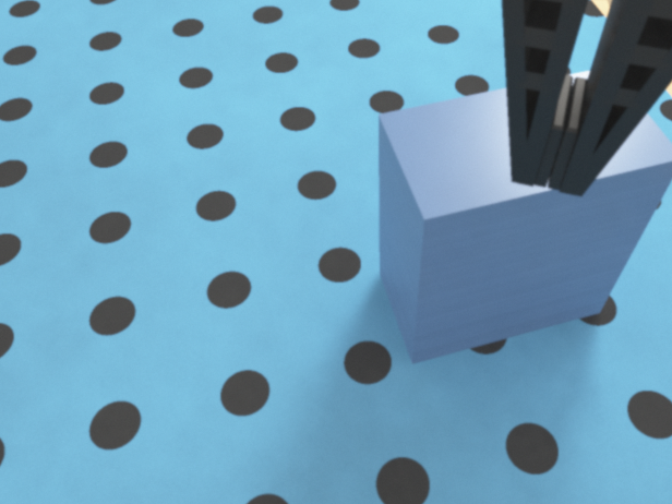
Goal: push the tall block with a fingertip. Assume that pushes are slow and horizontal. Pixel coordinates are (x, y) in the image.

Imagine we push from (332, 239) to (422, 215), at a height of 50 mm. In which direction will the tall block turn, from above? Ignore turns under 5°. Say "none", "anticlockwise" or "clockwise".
none
